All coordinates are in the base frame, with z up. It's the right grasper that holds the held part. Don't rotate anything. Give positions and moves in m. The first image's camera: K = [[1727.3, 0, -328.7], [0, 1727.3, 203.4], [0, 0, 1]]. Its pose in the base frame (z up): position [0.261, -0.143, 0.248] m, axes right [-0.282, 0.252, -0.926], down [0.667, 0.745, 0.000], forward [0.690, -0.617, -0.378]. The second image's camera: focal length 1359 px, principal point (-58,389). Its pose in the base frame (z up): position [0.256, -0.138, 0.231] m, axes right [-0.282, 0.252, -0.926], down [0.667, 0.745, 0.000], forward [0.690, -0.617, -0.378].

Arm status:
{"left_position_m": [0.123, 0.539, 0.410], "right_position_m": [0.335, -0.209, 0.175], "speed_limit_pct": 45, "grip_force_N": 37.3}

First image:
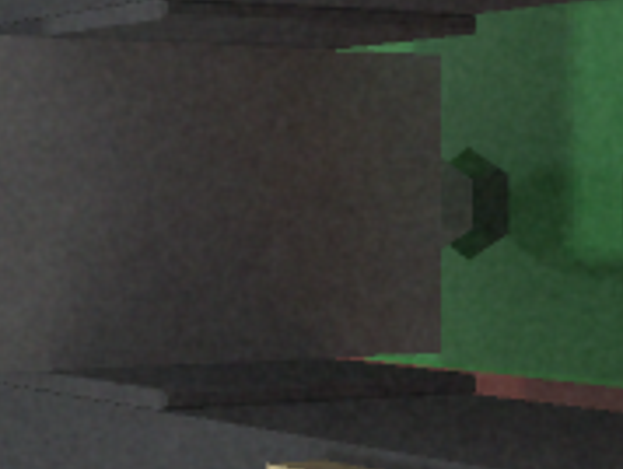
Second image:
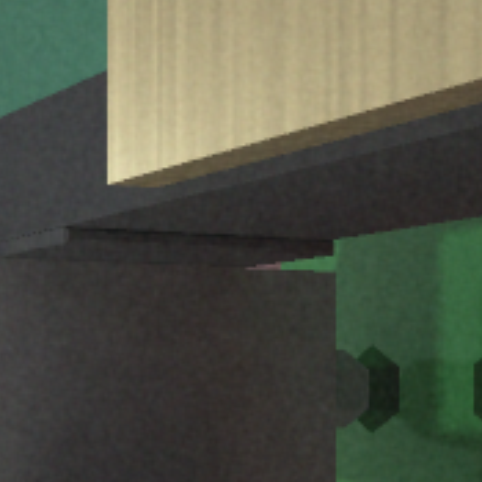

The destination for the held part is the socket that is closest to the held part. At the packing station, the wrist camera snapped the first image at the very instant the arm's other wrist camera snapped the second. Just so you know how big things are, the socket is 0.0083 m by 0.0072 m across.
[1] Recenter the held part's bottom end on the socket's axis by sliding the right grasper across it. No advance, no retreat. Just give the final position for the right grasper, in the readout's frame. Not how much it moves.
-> [0.335, -0.209, 0.175]

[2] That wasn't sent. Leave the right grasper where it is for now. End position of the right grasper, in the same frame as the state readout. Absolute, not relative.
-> [0.335, -0.209, 0.175]
